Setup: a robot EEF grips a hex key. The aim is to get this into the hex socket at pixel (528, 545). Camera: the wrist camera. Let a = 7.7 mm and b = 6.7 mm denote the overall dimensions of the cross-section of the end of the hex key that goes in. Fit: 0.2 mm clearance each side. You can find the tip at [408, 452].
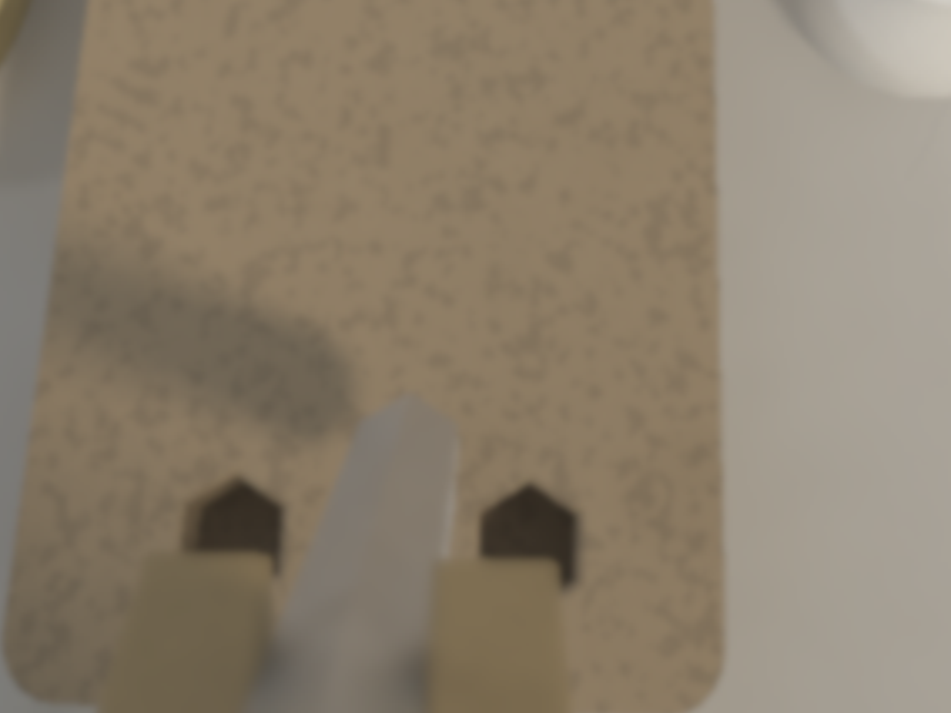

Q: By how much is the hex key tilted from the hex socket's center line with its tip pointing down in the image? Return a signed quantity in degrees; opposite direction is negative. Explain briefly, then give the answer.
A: Tip at [408, 452]
50 mm back along its center line: [351, 683]
If it were straight, that would be at [358, 417]
The difference has a component of 265.6 px down in the image
At about 26.16 px/mm, that's 265.6 / 26.16 = 10.2 mm
Its back end leans asin(10.2 / 50) = 12° that way, so its tip points up in the image
Answer: -12
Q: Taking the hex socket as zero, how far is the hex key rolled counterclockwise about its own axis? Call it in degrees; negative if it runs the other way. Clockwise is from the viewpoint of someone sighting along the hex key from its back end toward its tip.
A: 0
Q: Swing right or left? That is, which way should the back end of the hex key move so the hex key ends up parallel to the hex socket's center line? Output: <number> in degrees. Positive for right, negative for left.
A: 0
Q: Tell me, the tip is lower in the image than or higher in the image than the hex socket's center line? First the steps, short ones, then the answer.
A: Tip at [408, 452], hex socket at [528, 545]
Gap along the axis ≈ 9.2 mm
Pushed straight in, it lands at [413, 456]
Its miss has a component of 89.6 px up in the image
Scale that way ≈ 15.71 px/mm
Offset = 89.6 / 15.71 = 5.7 mm
Answer: higher
